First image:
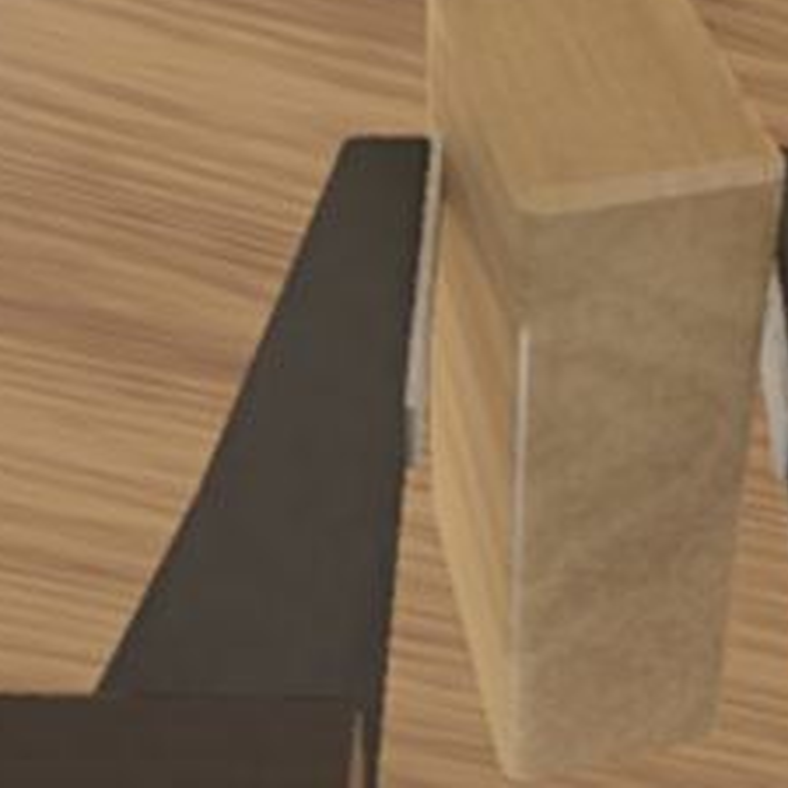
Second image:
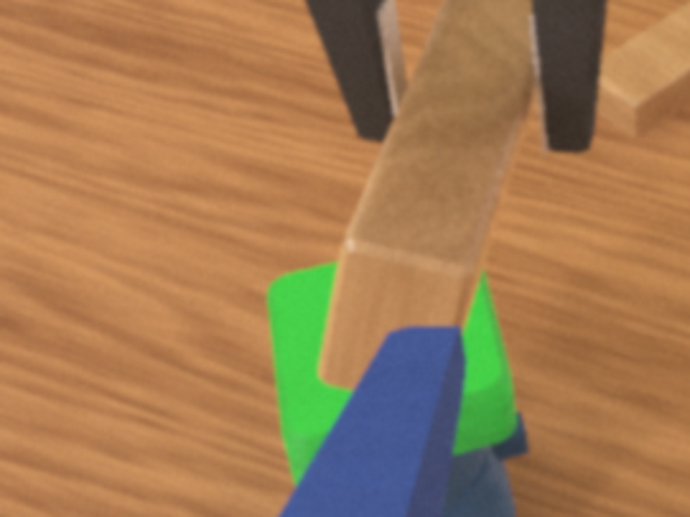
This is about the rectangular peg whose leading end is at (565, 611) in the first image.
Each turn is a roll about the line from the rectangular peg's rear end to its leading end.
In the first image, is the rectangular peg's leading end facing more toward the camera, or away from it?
Away

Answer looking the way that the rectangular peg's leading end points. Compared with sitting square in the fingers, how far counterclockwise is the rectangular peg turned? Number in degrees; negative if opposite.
15.3

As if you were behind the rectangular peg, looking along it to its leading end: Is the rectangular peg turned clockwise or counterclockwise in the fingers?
Counterclockwise

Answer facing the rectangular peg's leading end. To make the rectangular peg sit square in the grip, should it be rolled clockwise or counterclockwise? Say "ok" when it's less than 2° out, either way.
Counterclockwise
